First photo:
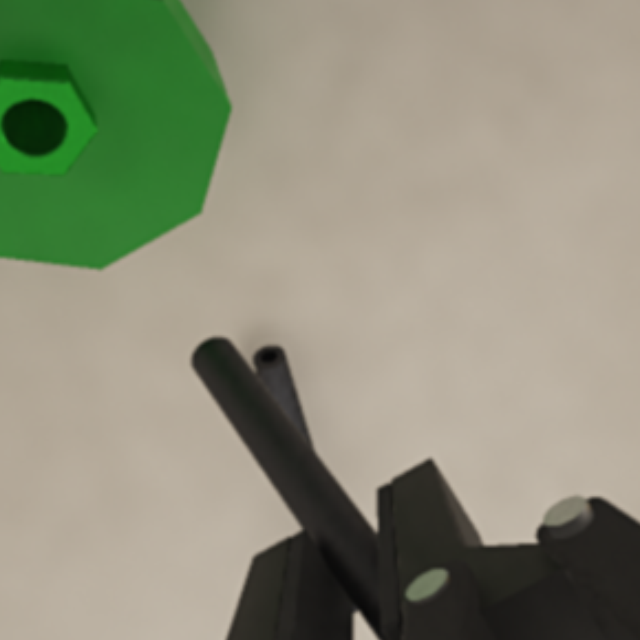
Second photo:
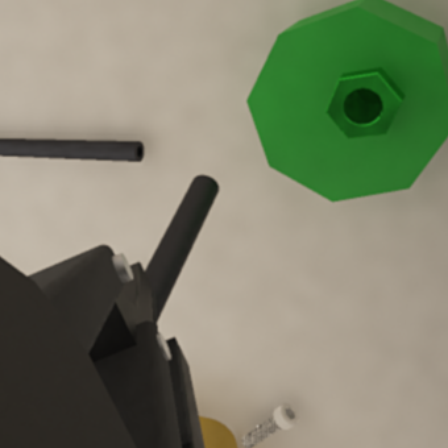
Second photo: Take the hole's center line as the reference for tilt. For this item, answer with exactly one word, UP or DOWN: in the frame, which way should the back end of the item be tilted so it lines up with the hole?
UP
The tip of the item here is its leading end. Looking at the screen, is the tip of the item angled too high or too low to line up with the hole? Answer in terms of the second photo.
Too high
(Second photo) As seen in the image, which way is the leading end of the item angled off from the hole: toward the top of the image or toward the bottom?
top
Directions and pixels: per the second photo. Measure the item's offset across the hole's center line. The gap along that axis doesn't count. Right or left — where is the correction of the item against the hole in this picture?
Right
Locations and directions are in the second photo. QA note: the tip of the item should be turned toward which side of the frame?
Right
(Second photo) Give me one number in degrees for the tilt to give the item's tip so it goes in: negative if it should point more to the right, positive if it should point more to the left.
-5°
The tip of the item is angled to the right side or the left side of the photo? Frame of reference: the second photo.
It is angled to the left side.
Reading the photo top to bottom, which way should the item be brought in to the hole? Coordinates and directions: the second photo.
Toward the top
